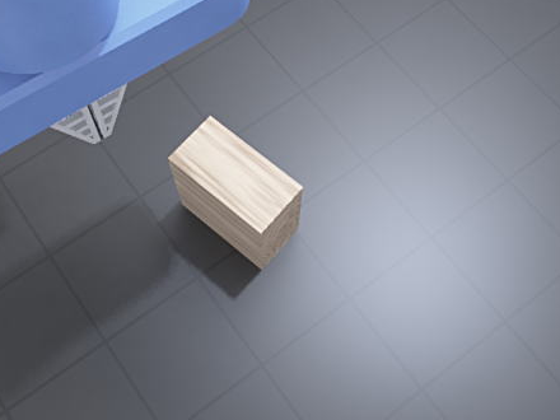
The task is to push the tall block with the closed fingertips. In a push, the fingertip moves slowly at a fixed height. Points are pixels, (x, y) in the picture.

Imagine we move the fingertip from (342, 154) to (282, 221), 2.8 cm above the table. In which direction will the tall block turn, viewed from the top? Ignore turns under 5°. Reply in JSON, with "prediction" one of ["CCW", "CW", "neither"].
{"prediction": "CW"}
